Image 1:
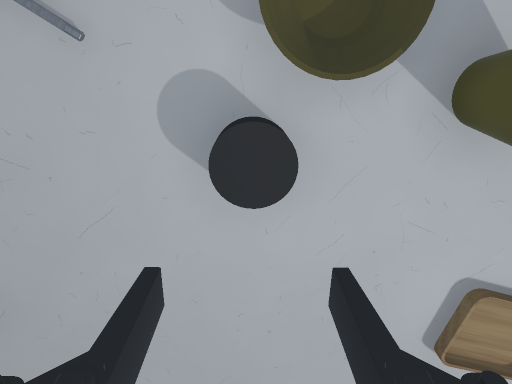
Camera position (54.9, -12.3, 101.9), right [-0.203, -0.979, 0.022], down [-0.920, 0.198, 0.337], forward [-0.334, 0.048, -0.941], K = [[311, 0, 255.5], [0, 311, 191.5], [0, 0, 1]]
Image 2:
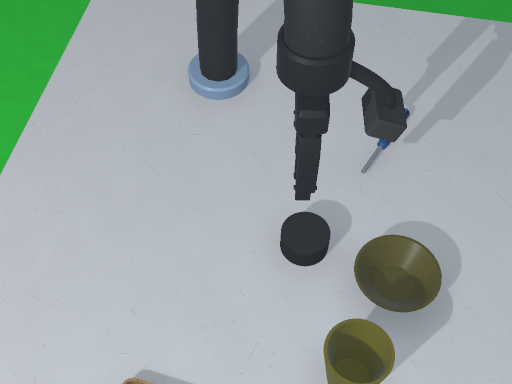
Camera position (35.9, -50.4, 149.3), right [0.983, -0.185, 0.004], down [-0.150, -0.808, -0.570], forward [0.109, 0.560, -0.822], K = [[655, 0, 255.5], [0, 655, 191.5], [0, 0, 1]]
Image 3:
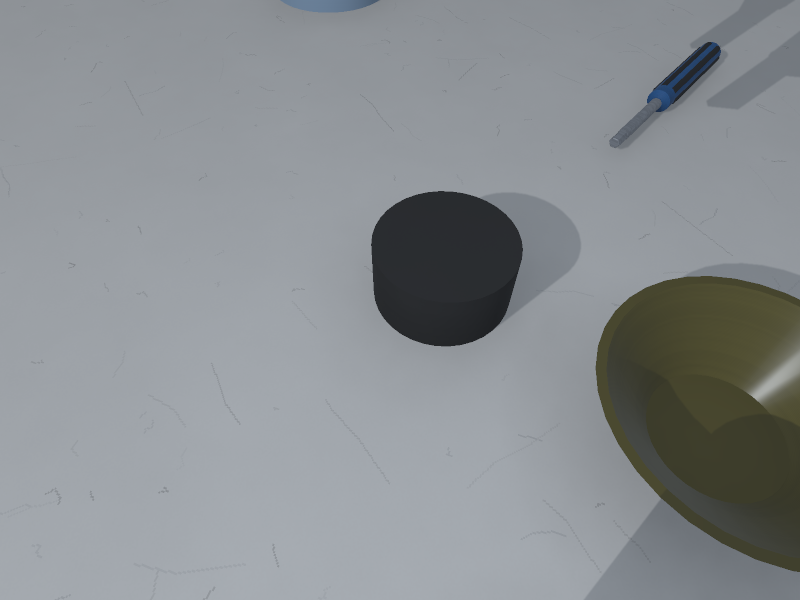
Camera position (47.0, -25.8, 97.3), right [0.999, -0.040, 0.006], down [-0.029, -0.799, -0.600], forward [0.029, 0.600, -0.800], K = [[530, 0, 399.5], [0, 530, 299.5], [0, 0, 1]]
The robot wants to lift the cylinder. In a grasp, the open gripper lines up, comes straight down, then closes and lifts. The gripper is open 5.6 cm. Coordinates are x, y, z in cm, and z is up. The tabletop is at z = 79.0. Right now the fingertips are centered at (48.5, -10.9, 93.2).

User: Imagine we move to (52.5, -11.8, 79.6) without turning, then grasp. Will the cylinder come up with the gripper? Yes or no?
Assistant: No

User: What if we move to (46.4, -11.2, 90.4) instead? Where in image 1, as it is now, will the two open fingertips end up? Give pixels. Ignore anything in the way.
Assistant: (200, 287) and (327, 287)

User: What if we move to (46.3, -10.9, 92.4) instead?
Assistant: (185, 320) and (331, 319)

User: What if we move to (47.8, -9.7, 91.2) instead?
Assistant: (152, 276) and (290, 277)

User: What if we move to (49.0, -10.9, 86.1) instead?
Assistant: (194, 198) and (297, 198)

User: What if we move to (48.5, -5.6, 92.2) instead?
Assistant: (33, 296) and (184, 295)

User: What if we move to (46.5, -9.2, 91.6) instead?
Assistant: (147, 311) and (285, 310)

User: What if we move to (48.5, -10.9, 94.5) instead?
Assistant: (151, 315) and (341, 314)
